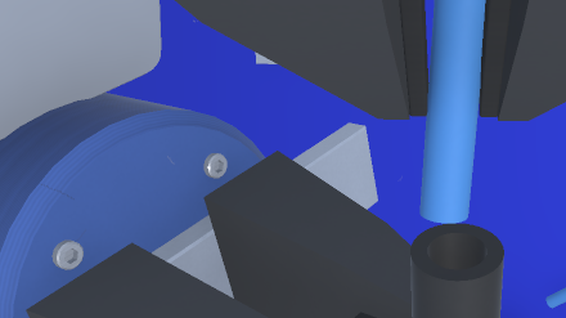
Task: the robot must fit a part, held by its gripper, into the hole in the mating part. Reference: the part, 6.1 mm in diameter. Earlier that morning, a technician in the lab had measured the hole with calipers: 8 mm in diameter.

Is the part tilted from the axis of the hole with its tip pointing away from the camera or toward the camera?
Toward

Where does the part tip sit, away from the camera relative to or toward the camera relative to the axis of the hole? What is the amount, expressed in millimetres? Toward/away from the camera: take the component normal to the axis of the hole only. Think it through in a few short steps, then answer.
Tip at (444, 214), hole at (457, 250)
Gap along the axis ≈ 8.0 mm
Pushed straight in, it lands at (443, 263)
Its miss has a component of 13.2 px toward the camera
Scale that way ≈ 4.7 px/mm
Offset = 13.2 / 4.7 = 2.8 mm
Answer: Toward, 2.8 mm

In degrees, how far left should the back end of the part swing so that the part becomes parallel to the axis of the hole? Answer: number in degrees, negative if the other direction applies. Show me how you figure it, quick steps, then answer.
Tip at (444, 214)
20 mm back along its center line: (457, 53)
If it were straight, that would be at (445, 66)
The difference has a component of 11.8 px right
At about 8.84 px/mm, that's 11.8 / 8.84 = 1.3 mm
Its back end leans asin(1.3 / 20) = 4° that way, so its tip points left
Answer: +4

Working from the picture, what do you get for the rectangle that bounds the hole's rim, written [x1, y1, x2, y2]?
[427, 232, 486, 269]

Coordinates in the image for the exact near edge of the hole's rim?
(457, 269)

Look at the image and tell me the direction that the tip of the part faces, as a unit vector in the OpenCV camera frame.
[-0.07, 0.93, 0.37]
